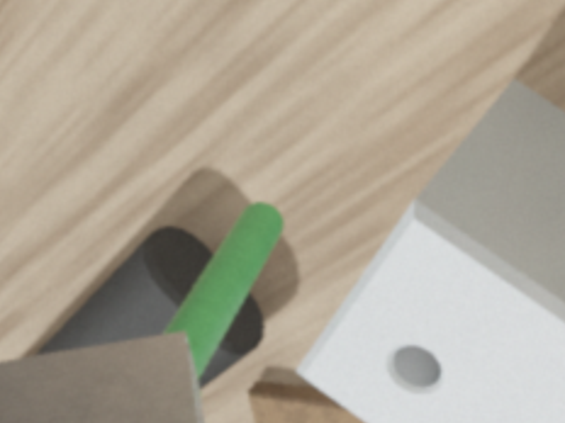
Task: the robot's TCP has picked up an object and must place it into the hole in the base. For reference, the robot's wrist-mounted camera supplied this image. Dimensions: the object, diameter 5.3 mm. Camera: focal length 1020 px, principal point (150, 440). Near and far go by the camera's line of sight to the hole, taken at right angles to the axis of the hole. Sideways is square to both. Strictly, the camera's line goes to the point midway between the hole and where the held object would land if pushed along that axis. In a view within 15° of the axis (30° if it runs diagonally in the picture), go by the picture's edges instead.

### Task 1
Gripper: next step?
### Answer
Tilt the object's rear end 8.4° to the left and 7.8° further from the camera, pivoting on its tip. Shift the object 25.5 mm to the right and 4.0 mm further from the camera. Then push it straight in.
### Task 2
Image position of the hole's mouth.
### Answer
(415, 369)
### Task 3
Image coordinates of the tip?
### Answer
(263, 220)
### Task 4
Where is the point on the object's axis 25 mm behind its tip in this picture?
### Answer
(195, 331)
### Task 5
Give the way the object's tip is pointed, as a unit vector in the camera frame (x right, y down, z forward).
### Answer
[0.36, -0.61, 0.71]
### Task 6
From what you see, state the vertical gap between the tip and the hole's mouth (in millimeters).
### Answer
0.6 mm
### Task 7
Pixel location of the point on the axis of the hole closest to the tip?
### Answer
(413, 371)
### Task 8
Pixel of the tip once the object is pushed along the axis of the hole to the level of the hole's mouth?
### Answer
(265, 218)
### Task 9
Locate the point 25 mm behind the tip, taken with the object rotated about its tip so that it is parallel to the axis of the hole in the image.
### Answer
(153, 331)
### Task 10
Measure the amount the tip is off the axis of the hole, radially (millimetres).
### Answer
25.8 mm
